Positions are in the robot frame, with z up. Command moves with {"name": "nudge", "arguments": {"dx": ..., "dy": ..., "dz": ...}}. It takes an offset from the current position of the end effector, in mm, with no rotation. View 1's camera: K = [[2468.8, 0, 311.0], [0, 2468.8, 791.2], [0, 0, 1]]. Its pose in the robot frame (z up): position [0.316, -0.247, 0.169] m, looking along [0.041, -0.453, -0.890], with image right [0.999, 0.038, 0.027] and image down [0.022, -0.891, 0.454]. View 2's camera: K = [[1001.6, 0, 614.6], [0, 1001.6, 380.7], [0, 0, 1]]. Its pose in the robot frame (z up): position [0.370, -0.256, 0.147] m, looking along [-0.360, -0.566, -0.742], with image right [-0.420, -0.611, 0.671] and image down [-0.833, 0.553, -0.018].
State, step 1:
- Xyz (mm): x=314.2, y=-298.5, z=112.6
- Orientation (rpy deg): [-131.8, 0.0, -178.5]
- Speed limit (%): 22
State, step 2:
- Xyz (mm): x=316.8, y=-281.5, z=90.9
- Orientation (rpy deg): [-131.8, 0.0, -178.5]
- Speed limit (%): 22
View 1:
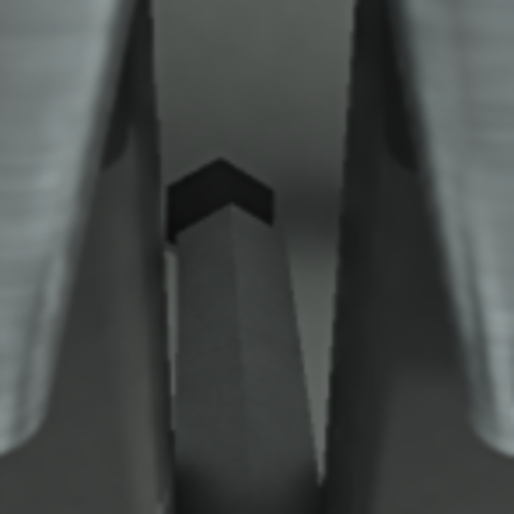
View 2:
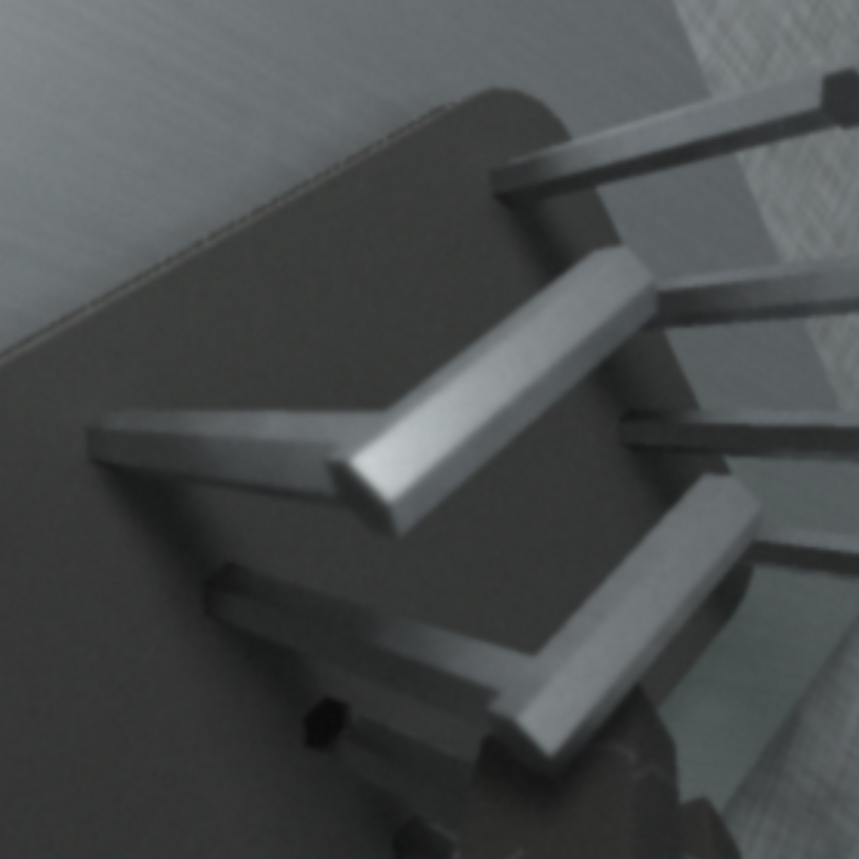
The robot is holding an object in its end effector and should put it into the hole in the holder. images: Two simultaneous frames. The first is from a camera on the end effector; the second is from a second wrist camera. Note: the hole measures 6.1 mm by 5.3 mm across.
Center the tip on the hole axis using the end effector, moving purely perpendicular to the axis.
{"name": "nudge", "arguments": {"dx": -0.6, "dy": -0.1, "dz": 0.0}}

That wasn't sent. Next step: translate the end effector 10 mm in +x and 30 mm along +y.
{"name": "nudge", "arguments": {"dx": 10.0, "dy": 30.0, "dz": 0.0}}
